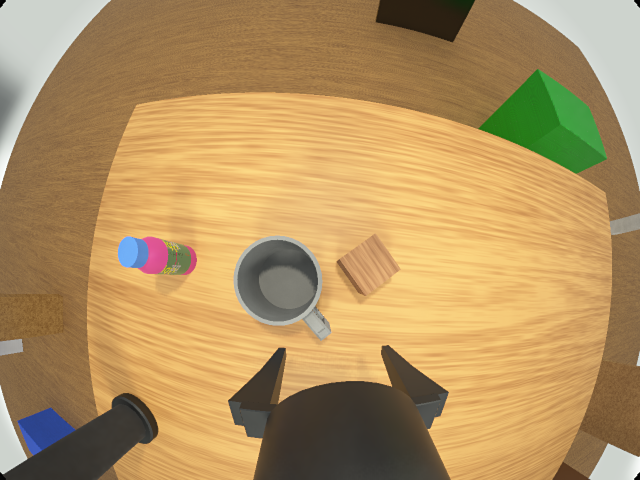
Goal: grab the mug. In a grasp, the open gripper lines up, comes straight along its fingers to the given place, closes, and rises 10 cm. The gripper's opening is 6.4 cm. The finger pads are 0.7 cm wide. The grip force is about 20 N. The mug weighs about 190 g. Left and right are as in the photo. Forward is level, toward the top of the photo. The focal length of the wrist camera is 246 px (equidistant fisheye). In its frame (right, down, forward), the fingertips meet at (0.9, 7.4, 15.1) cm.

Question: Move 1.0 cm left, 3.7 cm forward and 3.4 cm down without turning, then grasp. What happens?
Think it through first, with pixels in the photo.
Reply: Open fingertips: (278, 293) and (359, 292)
Their height above the table: 8.9 cm
Way in: clear.
Between the pads: nothing. They close 0.7 cm short of it.
Answer: The fingers miss it, and close on air.

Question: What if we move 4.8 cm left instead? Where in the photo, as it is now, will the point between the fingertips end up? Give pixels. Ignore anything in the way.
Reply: (263, 350)

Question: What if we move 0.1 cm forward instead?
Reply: (334, 351)
